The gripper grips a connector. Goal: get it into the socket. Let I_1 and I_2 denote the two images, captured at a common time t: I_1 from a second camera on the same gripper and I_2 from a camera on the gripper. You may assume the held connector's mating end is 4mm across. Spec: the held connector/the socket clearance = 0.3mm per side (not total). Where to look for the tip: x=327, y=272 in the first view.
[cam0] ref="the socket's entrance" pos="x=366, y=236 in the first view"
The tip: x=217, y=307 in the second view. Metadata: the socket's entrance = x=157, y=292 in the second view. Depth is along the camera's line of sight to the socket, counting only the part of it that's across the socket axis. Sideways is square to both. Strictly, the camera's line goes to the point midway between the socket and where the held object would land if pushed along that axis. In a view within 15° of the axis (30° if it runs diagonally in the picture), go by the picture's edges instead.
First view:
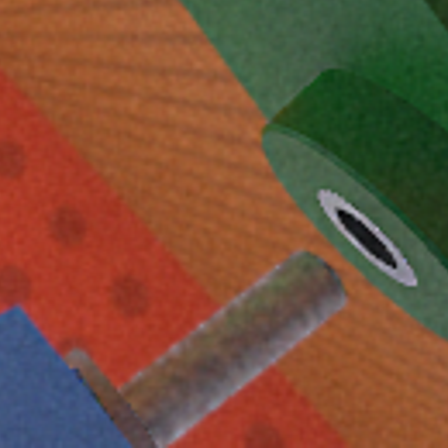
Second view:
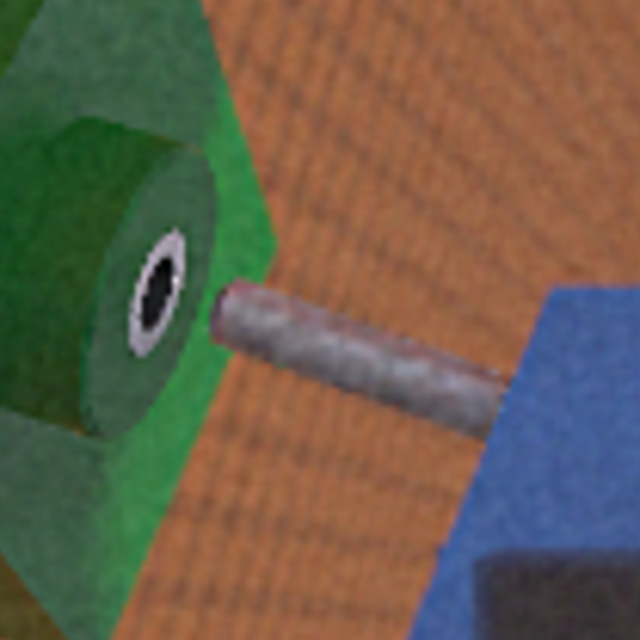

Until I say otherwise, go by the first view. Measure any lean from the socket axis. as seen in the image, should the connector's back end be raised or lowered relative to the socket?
it should be lowered.
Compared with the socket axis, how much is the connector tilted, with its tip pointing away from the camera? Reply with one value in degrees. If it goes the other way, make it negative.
5
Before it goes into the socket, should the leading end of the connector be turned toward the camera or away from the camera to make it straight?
toward
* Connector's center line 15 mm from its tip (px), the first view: x=163, y=400
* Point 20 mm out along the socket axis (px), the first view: x=162, y=432
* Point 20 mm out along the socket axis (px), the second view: x=481, y=390
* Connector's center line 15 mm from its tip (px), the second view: x=461, y=396
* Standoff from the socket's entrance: 4 mm
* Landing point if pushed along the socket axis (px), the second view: x=158, y=289
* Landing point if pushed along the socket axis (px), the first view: x=364, y=236
